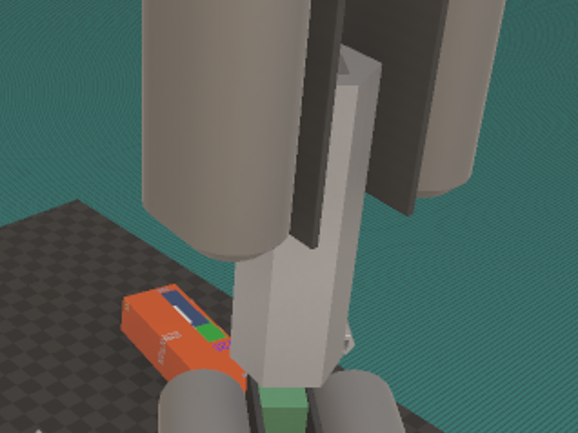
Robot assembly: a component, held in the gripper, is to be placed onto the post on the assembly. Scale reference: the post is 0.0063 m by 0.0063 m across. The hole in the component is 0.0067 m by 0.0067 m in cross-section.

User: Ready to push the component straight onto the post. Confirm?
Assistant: Yes. It's lined up and straight, so guide it straight on.

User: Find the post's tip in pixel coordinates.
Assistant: [282, 392]

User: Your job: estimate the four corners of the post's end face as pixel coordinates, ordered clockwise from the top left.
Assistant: [256, 377], [302, 378], [308, 407], [260, 407]

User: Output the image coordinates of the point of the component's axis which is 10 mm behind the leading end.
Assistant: [291, 295]

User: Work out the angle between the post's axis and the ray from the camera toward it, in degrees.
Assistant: 51

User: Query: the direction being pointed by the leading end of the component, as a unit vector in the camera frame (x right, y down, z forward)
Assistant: [0.00, 0.83, 0.55]

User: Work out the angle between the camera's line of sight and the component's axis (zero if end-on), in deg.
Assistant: 53

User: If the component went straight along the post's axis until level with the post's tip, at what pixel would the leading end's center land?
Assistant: [282, 392]

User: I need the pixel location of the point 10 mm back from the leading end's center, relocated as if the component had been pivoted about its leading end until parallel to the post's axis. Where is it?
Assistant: [291, 295]
